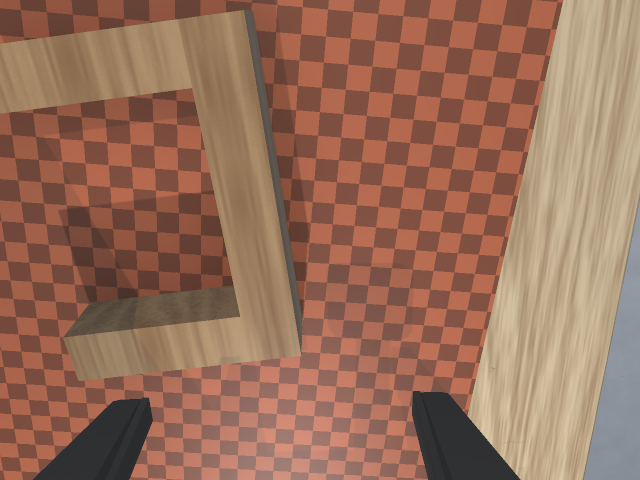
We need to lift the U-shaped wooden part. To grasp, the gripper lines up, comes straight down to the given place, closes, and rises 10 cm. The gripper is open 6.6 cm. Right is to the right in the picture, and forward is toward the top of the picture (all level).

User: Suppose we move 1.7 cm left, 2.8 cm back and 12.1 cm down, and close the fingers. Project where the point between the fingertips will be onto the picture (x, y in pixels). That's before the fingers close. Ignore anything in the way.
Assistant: [261, 285]

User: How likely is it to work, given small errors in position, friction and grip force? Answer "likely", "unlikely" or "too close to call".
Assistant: likely

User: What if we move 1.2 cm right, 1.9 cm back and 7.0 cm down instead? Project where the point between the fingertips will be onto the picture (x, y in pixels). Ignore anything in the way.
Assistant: [324, 325]

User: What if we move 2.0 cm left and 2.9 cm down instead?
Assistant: [221, 341]

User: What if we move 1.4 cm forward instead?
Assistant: [280, 357]

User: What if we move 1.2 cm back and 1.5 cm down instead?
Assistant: [285, 405]
